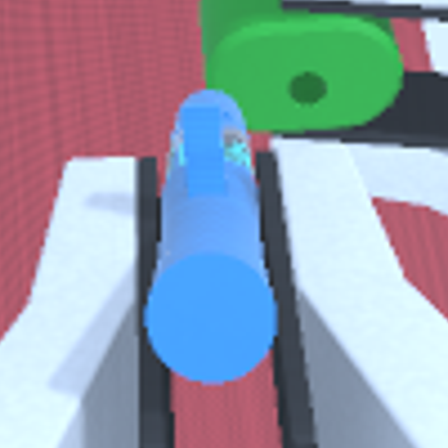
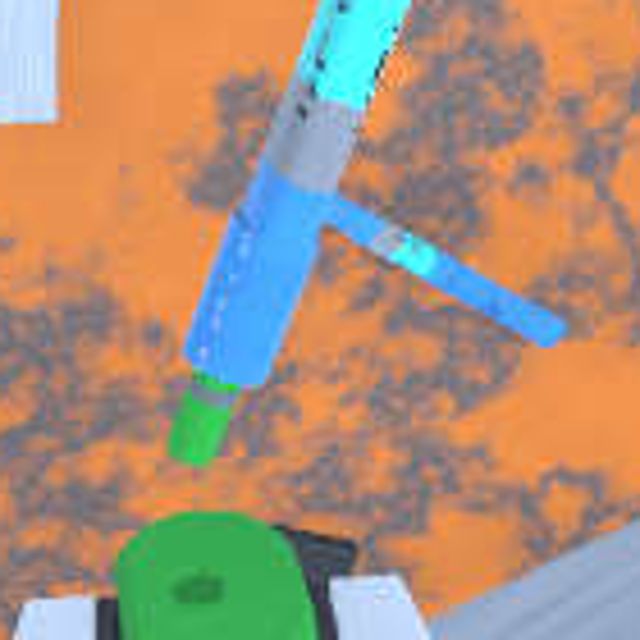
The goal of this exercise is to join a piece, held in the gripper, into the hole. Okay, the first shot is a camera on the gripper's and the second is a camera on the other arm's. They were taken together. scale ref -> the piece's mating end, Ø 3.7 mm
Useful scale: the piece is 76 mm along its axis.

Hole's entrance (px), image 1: (307, 89)
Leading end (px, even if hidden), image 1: (209, 110)
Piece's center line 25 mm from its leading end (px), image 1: (209, 156)
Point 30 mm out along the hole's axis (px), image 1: (340, 268)
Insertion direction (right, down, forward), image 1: [0.02, -0.38, 0.92]
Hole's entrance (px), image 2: (197, 588)
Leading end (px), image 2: (189, 452)
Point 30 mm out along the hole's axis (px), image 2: (168, 204)
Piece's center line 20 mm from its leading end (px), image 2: (281, 215)
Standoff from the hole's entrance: 5 mm
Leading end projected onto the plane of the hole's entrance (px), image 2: (193, 504)
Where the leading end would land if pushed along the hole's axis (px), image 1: (207, 86)
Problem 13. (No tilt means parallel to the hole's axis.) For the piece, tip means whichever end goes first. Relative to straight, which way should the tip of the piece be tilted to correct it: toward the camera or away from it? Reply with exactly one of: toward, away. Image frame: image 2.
away
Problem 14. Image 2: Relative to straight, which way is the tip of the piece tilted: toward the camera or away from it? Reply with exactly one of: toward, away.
toward
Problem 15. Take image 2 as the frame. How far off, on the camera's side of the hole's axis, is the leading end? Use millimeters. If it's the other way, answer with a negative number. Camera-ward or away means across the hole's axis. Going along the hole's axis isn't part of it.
-10
